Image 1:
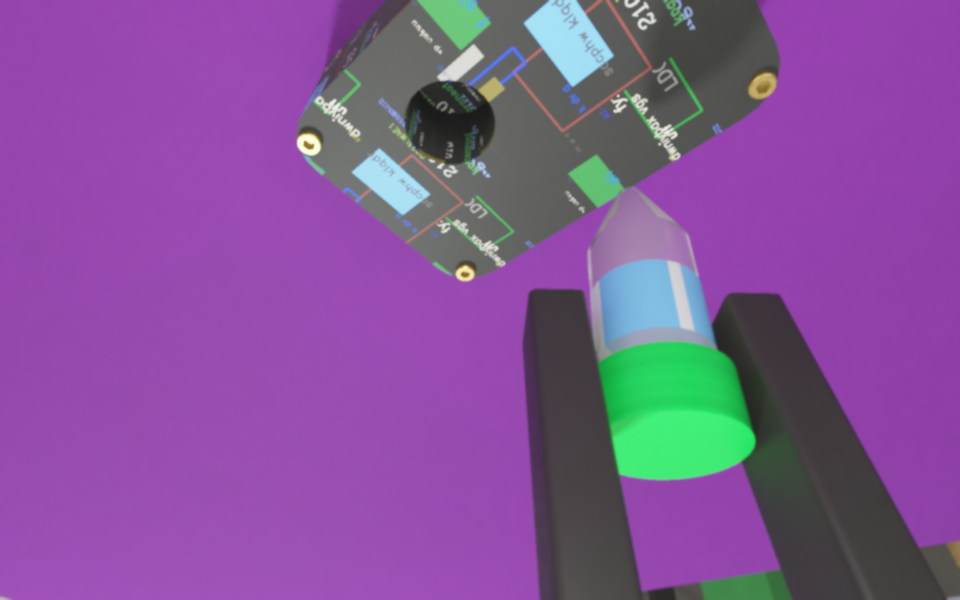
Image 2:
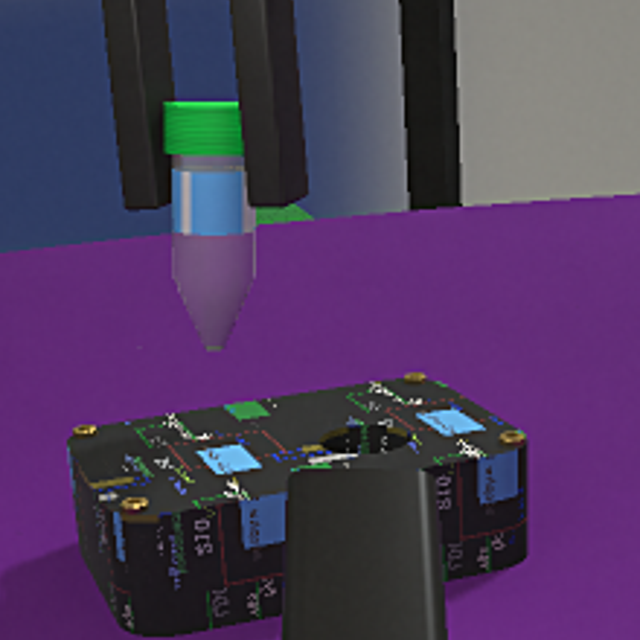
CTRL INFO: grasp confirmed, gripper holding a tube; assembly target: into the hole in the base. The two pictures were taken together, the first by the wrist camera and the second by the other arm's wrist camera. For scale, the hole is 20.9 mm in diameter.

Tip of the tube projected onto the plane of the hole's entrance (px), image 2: (220, 420)
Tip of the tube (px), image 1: (628, 195)
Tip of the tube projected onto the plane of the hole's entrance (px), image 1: (616, 151)
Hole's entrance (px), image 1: (449, 124)
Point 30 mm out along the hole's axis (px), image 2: (358, 309)

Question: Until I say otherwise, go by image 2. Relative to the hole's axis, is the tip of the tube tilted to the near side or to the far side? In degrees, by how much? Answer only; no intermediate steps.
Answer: Near side, 2°

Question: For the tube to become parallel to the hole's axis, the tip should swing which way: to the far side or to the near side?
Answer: Far side
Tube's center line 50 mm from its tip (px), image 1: (662, 403)
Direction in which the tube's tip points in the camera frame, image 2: [-0.02, 0.95, 0.31]
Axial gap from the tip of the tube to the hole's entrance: 17.8 mm
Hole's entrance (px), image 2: (364, 439)
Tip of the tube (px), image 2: (214, 348)

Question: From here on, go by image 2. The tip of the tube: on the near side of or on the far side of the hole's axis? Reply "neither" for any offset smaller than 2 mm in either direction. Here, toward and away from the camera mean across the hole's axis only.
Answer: Far side

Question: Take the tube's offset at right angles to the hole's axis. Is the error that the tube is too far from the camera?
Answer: Yes
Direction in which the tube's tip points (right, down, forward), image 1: [0.07, -0.77, 0.64]
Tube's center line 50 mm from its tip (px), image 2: (214, 136)

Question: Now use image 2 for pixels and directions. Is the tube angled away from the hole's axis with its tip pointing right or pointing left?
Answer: Left

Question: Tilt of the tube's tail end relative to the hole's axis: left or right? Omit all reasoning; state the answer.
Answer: Right

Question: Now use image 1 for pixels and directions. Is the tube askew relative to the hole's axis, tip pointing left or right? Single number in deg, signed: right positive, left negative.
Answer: 3
